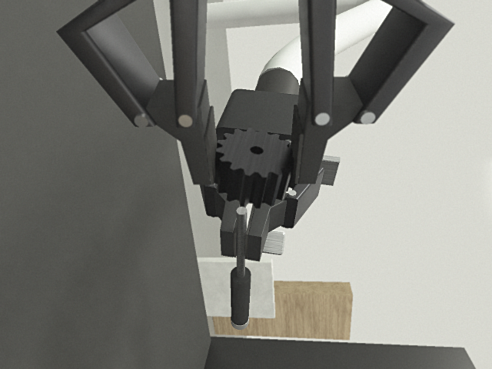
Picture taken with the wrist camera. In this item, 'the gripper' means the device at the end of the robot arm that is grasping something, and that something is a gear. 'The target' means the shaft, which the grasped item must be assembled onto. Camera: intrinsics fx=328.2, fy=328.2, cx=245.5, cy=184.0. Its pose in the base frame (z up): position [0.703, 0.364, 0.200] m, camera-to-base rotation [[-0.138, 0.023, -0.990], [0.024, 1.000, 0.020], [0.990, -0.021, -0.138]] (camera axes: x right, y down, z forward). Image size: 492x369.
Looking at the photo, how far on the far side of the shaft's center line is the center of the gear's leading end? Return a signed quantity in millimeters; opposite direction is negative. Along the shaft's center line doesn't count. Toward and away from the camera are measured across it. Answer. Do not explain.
-1
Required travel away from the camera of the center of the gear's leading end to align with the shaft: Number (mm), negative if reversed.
1
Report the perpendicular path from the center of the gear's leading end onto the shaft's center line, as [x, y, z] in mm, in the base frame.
[-0.2, -0.9, -4.0]
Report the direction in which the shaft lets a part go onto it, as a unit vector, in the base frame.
[-0.64, 0.76, -0.13]
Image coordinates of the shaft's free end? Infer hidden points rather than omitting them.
[241, 210]
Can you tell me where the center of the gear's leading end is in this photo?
[251, 181]
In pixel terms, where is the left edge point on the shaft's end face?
[236, 210]
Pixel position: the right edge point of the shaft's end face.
[247, 210]
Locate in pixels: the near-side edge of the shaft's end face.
[241, 214]
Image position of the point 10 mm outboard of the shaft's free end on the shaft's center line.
[242, 196]
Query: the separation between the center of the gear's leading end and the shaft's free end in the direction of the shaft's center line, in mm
20
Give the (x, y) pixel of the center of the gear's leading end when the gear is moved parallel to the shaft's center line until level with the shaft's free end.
[249, 212]
